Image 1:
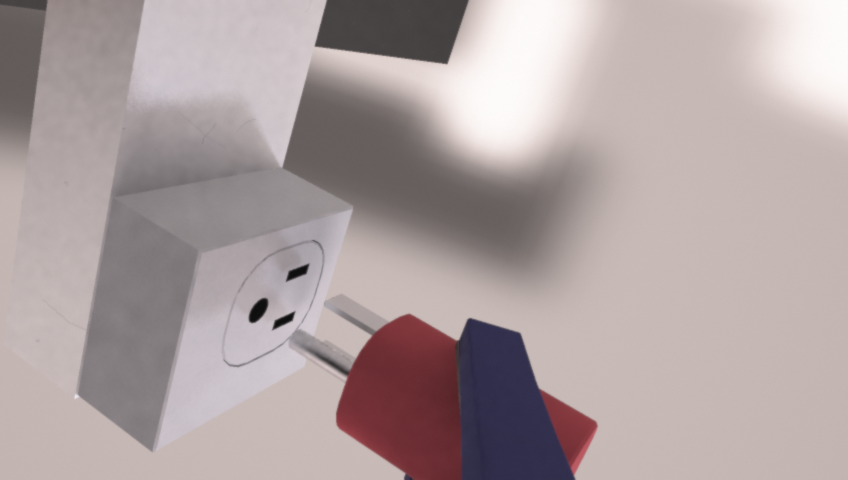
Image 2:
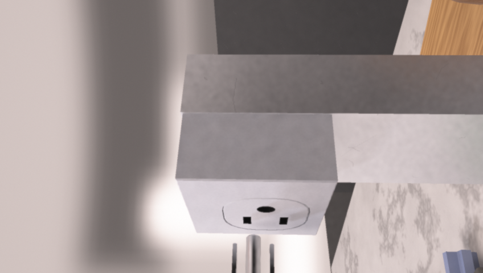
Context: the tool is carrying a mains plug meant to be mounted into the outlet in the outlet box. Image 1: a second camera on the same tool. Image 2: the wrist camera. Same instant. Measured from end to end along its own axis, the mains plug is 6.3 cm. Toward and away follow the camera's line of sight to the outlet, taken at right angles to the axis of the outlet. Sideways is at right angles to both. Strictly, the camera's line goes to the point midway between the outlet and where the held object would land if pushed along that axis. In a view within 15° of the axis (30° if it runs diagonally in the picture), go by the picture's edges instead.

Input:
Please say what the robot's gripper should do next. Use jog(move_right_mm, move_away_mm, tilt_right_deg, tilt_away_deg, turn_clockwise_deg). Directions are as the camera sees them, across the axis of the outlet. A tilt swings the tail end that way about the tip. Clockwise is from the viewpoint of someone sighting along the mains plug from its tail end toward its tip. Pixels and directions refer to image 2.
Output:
jog(4.1, -4.3, 0, 0, -1)
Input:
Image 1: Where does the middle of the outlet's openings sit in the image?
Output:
[276, 303]
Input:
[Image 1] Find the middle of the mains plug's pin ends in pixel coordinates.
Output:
[310, 329]
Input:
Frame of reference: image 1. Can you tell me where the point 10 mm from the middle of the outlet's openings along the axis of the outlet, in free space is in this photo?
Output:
[311, 325]
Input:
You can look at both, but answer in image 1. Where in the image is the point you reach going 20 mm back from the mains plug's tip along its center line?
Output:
[383, 374]
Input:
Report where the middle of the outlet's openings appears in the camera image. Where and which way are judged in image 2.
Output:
[265, 215]
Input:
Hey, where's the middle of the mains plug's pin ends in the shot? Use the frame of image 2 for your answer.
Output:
[253, 241]
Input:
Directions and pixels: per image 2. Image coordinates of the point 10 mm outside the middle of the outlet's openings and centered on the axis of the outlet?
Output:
[265, 244]
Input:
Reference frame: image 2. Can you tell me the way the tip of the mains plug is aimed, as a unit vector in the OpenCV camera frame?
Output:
[0.03, -0.86, 0.50]
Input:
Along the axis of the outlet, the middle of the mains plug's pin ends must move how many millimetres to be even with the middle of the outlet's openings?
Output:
8 mm
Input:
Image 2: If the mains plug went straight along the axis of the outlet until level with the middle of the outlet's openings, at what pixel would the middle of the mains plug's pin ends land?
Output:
[253, 219]
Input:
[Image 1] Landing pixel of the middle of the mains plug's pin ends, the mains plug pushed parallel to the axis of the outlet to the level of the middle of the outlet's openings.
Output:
[284, 313]
